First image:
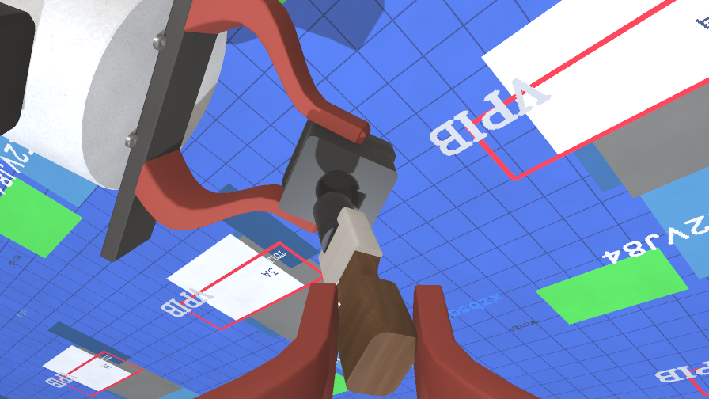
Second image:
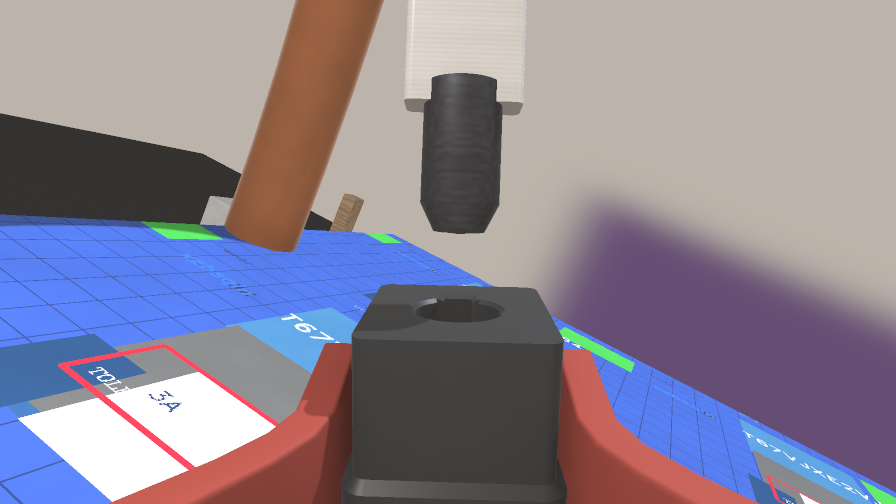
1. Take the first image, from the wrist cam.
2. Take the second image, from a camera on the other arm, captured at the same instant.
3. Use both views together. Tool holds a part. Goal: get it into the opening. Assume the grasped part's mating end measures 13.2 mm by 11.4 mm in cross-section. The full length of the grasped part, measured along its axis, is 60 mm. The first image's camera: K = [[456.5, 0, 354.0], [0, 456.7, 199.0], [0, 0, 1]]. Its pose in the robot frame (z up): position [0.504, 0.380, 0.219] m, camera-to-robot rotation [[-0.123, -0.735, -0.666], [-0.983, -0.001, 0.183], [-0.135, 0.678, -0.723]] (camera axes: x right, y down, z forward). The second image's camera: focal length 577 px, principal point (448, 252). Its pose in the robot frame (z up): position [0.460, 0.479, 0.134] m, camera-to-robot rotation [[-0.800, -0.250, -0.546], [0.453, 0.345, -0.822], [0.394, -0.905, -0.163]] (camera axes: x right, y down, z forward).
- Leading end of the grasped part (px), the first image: (330, 203)
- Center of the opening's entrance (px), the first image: (337, 191)
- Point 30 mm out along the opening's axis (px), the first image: (336, 235)
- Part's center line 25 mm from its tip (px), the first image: (346, 252)
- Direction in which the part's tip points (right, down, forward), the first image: [-0.20, -0.47, 0.86]
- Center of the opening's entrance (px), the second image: (457, 308)
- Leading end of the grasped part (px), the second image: (458, 231)
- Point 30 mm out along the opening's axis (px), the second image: (462, 103)
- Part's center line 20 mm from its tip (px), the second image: (463, 93)
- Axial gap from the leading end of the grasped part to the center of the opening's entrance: 0.0120 m
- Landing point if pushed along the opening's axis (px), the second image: (456, 312)
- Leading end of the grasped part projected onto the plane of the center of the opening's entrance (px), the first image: (331, 188)
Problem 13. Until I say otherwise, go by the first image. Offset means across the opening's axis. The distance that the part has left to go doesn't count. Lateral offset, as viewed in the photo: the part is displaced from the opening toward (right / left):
Left
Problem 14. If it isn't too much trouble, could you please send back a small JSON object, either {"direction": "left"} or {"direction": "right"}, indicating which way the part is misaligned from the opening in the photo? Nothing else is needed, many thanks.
{"direction": "left"}
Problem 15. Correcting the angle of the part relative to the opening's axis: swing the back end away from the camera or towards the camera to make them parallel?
Towards
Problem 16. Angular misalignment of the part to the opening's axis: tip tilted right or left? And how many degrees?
11° left
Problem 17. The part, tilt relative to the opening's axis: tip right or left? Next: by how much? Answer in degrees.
11° left
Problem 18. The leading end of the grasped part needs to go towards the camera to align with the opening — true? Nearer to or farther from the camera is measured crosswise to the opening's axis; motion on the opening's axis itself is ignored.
No
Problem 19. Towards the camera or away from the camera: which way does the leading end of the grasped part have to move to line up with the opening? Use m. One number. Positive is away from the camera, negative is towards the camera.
0.0009
